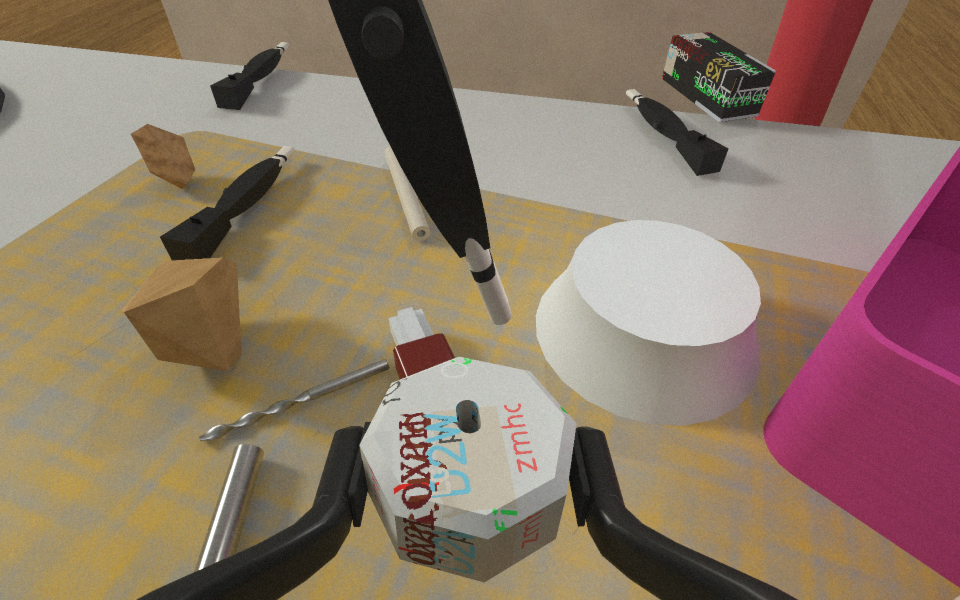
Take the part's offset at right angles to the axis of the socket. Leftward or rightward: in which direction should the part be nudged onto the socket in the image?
Leftward

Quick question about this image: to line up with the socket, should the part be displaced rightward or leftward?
It should be displaced leftward.

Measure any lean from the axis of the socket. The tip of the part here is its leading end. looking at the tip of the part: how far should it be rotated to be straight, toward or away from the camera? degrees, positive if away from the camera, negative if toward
-4°

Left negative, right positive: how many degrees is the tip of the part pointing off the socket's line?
19°

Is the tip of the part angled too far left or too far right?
Too far right

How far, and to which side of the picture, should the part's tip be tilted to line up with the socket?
19° to the left
